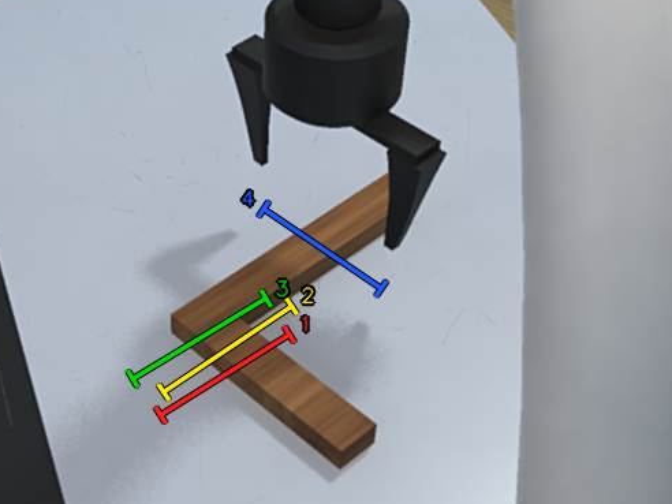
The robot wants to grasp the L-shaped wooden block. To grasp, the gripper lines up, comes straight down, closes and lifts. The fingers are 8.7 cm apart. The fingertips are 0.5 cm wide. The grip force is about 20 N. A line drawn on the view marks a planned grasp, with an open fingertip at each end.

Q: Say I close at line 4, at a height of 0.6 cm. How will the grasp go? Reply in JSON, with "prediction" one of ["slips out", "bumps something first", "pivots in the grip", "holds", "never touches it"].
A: {"prediction": "holds"}
